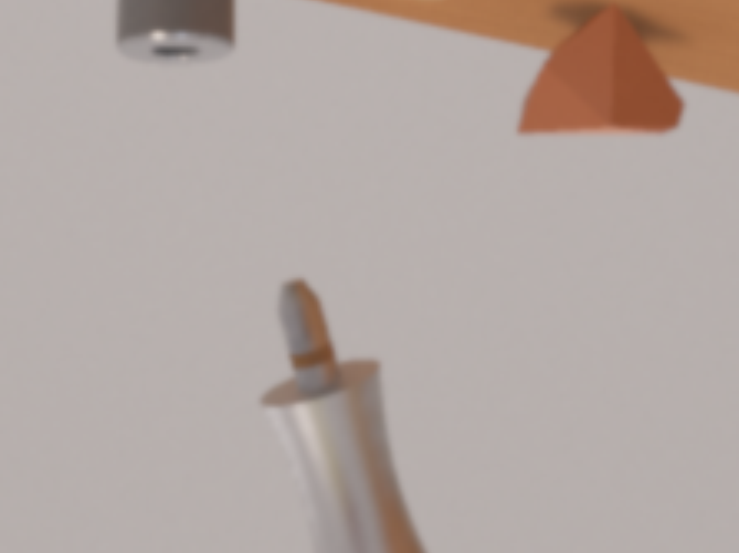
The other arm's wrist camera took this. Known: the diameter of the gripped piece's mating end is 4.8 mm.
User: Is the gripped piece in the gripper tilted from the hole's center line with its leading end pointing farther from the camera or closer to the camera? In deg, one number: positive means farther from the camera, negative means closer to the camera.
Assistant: -9.6
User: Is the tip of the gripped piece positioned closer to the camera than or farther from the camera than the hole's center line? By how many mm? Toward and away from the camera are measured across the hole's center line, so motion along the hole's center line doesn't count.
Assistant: farther, 13 mm
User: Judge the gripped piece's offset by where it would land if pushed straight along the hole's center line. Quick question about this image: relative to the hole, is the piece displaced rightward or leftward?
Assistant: It's displaced rightward.
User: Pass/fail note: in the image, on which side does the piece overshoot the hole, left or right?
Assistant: Right
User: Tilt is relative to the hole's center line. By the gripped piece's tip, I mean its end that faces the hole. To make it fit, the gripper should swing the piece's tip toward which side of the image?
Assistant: Right
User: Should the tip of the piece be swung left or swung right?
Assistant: It should be swung right.
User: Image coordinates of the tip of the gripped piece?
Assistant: (291, 281)
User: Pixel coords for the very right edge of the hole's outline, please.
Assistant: (200, 51)
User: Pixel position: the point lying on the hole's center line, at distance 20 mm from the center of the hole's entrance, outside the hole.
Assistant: (173, 258)
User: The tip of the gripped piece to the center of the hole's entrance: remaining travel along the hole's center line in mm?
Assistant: 22 mm
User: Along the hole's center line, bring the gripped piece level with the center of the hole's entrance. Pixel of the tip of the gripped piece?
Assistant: (286, 78)
